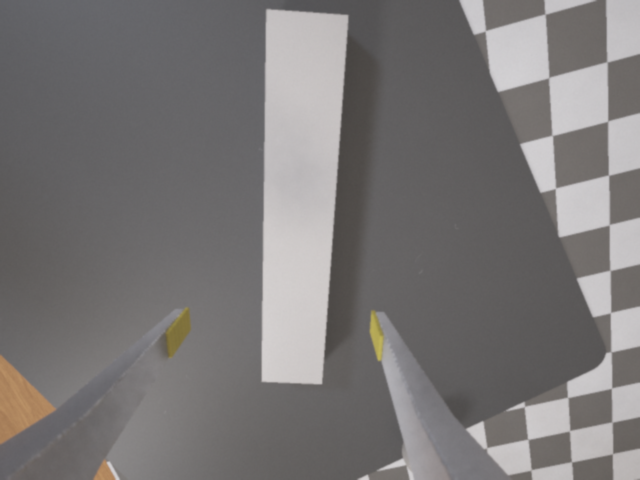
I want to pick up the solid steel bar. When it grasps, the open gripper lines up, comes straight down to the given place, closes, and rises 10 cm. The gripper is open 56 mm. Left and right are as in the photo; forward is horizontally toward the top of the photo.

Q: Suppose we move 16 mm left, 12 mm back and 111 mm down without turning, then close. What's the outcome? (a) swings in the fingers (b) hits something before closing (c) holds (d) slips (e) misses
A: b

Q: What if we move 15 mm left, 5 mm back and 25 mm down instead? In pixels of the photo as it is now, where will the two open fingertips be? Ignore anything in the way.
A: (177, 298) and (321, 300)

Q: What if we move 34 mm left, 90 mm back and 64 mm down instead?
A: (188, 403) and (287, 404)
